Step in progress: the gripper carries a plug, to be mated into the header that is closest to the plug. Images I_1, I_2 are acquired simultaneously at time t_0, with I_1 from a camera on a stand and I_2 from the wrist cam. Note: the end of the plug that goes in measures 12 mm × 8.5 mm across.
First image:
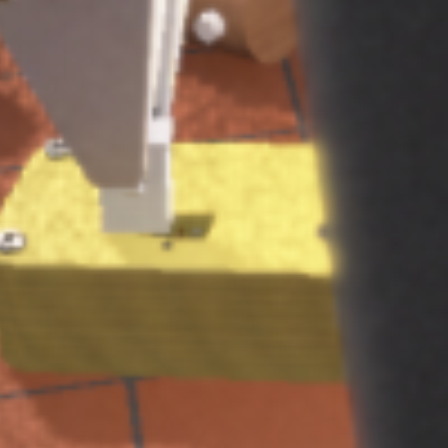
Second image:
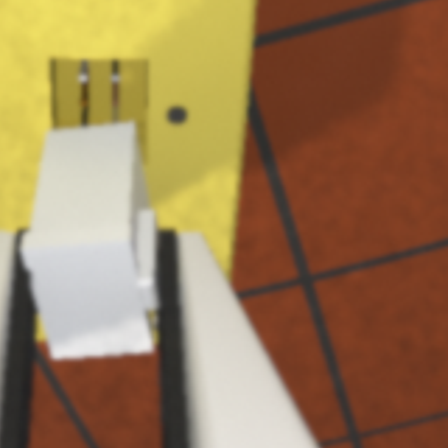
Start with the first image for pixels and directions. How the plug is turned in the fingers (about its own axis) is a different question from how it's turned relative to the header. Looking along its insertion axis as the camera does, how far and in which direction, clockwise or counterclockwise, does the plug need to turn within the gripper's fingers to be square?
It needs to turn 9° clockwise in the fingers.
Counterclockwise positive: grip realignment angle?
-9°
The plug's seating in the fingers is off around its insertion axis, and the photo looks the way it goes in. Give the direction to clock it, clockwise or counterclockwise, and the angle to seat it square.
clockwise, 9°
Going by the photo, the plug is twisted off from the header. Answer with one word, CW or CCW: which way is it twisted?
CCW
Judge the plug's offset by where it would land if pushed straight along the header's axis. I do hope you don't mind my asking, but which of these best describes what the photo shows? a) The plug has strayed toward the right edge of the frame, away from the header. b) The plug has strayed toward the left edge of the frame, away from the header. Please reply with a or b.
b
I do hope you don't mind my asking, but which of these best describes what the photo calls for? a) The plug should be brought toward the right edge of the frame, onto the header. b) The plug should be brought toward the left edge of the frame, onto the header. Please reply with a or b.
a
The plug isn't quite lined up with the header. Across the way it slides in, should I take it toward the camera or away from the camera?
toward
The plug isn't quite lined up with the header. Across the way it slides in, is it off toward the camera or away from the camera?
away
